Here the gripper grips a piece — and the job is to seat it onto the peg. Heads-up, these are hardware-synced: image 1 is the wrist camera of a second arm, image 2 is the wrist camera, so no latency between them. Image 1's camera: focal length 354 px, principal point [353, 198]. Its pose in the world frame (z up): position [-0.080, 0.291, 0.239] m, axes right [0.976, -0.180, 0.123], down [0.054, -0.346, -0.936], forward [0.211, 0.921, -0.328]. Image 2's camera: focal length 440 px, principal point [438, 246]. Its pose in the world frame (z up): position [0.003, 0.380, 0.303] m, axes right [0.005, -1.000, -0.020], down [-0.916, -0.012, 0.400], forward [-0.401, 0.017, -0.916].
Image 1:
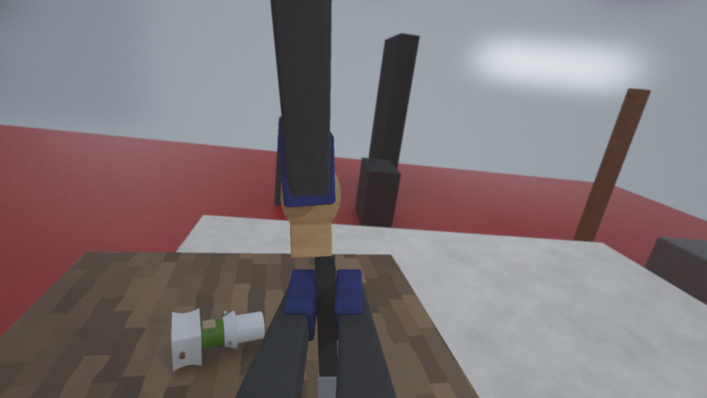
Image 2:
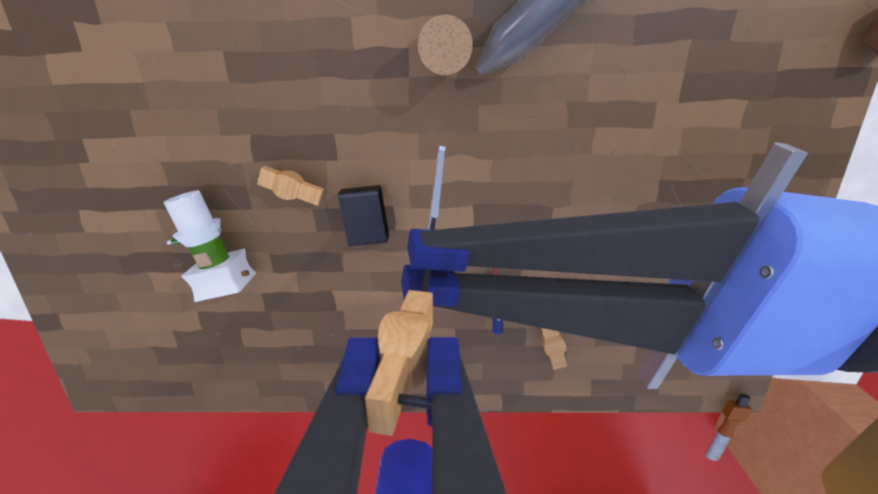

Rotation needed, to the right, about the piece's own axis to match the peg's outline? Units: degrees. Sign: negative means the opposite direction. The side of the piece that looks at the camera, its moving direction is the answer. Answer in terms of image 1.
-10

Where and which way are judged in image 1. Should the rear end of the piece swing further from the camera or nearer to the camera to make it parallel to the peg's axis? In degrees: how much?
nearer, 8 deg

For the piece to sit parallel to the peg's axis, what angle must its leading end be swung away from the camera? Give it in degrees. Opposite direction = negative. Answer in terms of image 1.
8

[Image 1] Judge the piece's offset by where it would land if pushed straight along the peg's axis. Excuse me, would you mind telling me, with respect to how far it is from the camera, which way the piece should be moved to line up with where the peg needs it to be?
Nearer the camera
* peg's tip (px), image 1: [325, 256]
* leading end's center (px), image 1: [310, 253]
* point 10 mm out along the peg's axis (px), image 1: [324, 226]
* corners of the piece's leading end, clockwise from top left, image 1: [290, 250], [329, 248], [332, 256], [290, 259]
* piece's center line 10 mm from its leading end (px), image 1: [310, 221]
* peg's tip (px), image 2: [424, 294]
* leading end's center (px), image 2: [420, 307]
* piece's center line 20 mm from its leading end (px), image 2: [404, 351]
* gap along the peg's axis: 0.8 mm
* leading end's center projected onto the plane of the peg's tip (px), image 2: [421, 305]
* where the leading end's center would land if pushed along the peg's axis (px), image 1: [311, 255]

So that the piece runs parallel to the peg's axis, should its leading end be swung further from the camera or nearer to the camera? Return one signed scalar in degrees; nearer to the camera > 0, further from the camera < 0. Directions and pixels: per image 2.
1
